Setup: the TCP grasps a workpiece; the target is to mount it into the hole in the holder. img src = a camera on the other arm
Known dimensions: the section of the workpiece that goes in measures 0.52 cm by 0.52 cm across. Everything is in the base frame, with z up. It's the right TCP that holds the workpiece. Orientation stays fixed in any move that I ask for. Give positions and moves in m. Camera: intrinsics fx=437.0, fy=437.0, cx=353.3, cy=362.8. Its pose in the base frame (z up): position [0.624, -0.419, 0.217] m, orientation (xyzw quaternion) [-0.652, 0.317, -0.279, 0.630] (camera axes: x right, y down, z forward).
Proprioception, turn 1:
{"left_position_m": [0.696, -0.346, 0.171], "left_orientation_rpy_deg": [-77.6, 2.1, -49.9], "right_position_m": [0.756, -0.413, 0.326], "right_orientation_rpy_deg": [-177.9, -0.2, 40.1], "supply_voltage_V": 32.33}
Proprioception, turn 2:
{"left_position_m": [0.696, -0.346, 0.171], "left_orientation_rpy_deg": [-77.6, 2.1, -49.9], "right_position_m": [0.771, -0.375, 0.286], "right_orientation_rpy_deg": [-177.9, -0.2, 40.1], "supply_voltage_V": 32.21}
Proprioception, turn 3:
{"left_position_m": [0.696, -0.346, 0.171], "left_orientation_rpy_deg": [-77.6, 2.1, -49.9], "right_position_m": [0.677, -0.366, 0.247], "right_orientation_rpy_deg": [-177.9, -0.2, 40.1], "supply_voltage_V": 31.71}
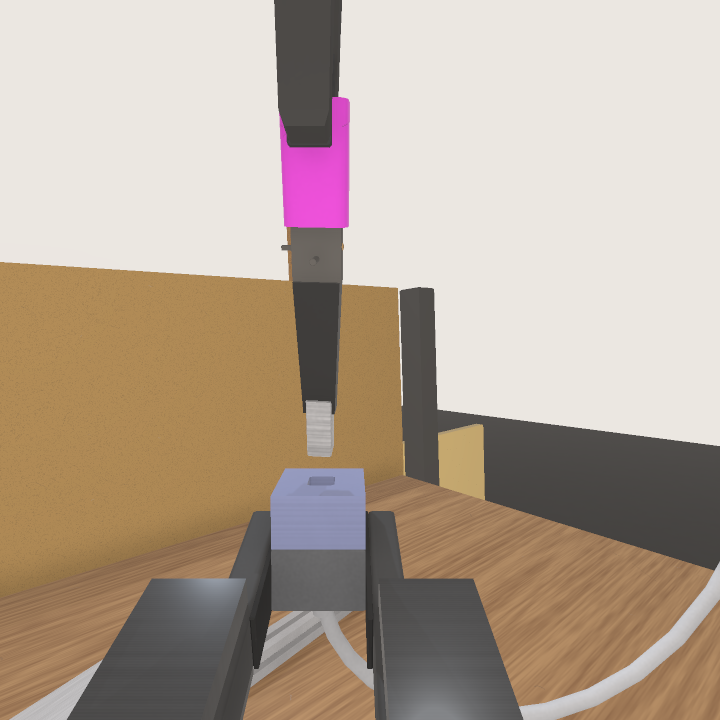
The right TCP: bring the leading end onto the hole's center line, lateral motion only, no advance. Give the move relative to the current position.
[0.001, 0.001, 0.000]
